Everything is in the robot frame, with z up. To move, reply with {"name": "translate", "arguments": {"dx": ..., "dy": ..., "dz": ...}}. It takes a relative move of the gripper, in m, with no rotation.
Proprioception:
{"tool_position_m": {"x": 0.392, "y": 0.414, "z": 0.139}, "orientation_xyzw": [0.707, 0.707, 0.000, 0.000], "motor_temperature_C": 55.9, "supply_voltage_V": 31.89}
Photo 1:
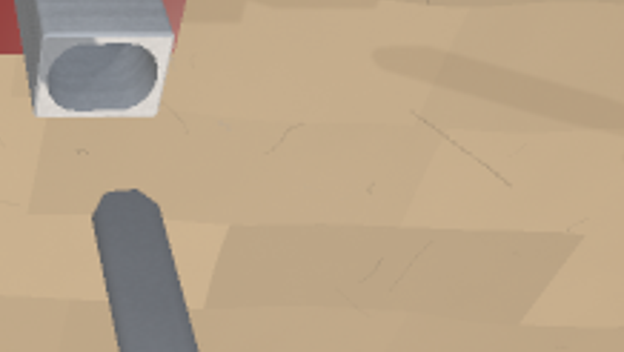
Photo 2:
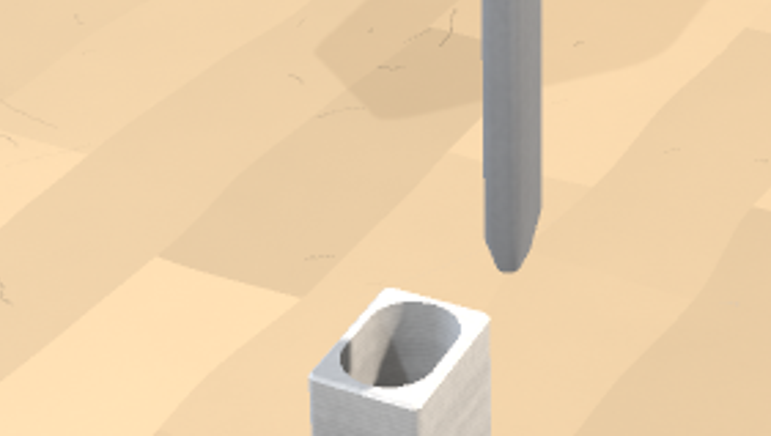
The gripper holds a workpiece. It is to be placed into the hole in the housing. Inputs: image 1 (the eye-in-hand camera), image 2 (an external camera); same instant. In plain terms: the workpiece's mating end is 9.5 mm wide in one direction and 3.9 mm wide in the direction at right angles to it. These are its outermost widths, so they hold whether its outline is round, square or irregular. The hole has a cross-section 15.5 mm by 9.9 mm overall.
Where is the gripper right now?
{"x": 0.392, "y": 0.414, "z": 0.139}
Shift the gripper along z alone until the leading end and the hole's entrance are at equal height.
{"name": "translate", "arguments": {"dx": 0.000, "dy": 0.000, "dz": -0.012}}
